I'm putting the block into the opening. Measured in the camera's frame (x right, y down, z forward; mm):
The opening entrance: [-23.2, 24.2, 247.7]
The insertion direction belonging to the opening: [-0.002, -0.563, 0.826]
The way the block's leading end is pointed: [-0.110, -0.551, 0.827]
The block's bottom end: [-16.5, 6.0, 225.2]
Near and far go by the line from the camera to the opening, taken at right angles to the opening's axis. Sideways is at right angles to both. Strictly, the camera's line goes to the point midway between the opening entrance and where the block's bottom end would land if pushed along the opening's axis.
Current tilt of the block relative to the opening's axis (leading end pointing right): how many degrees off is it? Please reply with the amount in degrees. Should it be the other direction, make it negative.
-6.1
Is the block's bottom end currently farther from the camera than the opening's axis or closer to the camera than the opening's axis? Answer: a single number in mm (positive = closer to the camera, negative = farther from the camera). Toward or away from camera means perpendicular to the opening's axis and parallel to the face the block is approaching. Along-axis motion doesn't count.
28.3
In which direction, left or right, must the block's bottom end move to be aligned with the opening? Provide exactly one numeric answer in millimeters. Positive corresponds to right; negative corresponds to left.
-3.0
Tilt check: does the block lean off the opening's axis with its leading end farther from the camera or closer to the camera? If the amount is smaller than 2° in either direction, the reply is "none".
none
